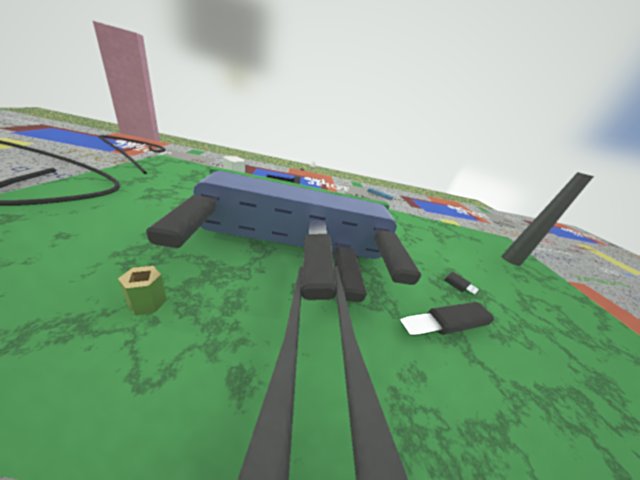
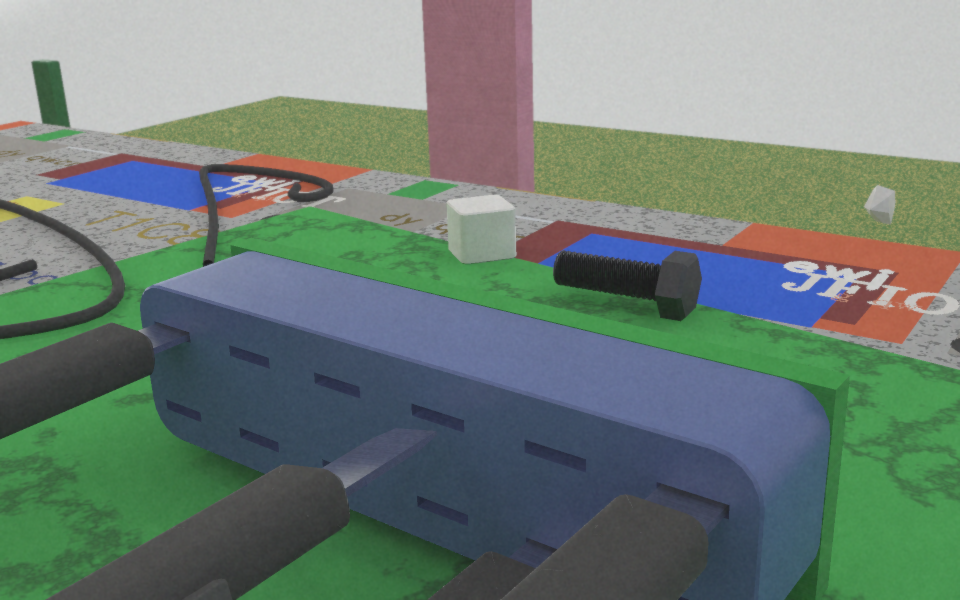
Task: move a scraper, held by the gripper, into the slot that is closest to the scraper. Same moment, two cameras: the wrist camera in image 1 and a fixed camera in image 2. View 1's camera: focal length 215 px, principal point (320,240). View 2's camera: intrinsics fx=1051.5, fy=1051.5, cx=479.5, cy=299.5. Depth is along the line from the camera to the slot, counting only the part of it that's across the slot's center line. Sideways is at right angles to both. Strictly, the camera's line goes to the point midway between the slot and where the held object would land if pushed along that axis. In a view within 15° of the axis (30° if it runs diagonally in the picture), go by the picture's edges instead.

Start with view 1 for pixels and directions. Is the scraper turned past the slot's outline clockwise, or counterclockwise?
counterclockwise
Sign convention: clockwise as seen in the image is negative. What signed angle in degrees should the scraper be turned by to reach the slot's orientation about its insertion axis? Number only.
-13
